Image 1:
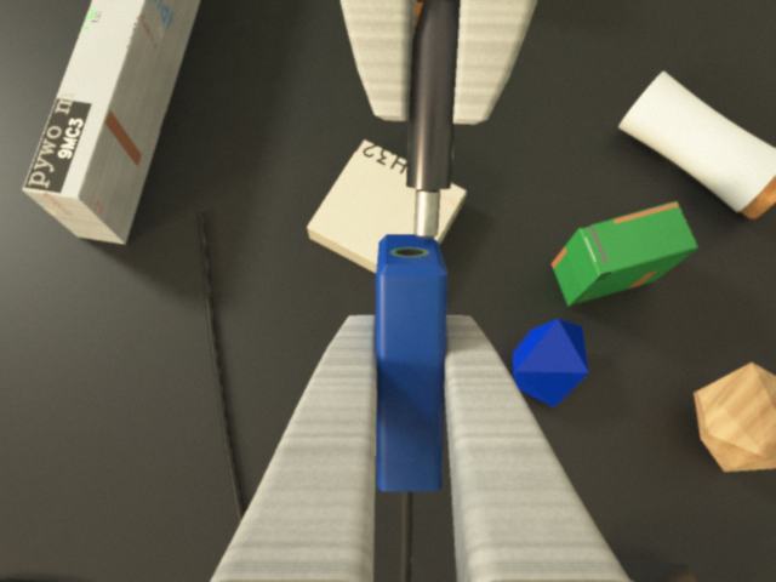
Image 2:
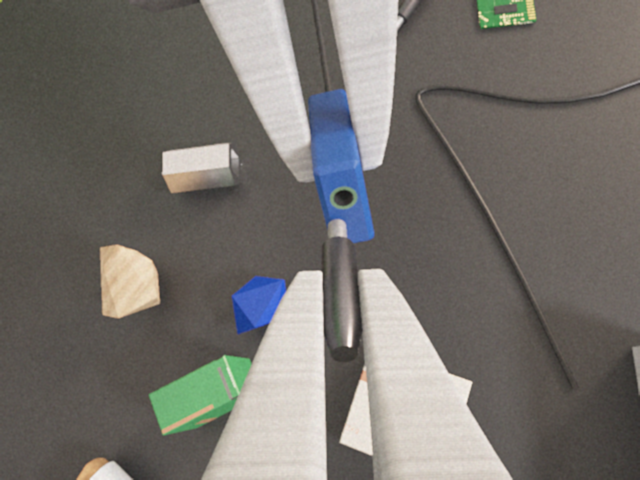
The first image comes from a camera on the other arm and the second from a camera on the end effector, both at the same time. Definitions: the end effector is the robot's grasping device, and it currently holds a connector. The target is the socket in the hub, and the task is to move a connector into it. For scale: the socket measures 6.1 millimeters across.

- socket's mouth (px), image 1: x=409, y=252
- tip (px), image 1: x=425, y=237
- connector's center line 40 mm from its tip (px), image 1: x=436, y=44
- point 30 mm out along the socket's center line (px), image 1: x=410, y=103
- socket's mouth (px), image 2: x=343, y=197
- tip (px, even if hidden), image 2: x=336, y=224
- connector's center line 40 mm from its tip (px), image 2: x=342, y=328
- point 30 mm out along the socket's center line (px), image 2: x=353, y=266
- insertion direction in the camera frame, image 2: [-0.05, -0.62, 0.78]
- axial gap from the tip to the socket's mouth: 0.14 cm
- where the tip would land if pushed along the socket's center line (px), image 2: x=336, y=221
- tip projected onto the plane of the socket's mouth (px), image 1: x=425, y=243

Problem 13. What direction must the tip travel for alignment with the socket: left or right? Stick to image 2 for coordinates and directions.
right

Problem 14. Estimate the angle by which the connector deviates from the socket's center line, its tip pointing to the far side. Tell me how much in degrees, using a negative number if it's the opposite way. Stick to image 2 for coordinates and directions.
-1.6

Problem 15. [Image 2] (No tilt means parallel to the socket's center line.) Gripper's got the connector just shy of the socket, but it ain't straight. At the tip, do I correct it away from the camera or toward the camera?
Away

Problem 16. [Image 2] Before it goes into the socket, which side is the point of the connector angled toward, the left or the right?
It's angled toward the right.

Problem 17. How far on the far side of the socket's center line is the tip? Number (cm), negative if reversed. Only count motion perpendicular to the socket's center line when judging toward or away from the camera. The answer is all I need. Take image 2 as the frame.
0.85

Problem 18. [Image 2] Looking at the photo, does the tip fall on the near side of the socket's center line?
no
